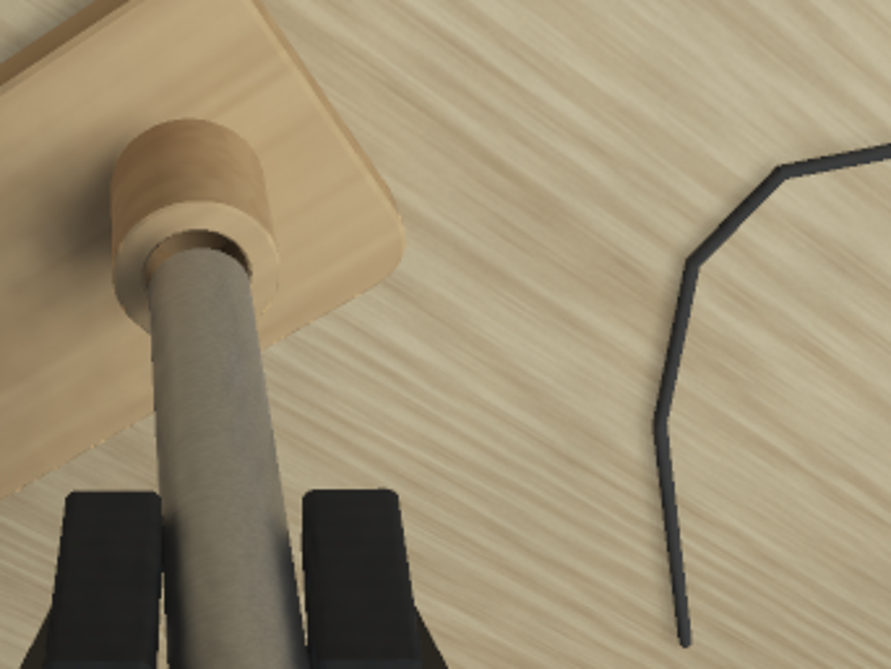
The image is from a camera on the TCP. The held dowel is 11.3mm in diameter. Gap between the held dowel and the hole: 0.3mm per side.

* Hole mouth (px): (196, 276)
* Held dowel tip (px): (199, 292)
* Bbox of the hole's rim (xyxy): [144, 231, 248, 319]
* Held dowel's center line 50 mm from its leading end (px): (233, 619)
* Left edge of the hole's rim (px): (145, 282)
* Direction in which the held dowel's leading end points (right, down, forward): [-0.07, -0.56, 0.82]
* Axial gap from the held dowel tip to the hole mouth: 6.7 mm
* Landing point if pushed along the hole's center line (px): (196, 260)
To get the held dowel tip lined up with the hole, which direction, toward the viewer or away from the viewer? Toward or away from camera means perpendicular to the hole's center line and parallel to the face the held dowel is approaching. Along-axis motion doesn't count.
Away
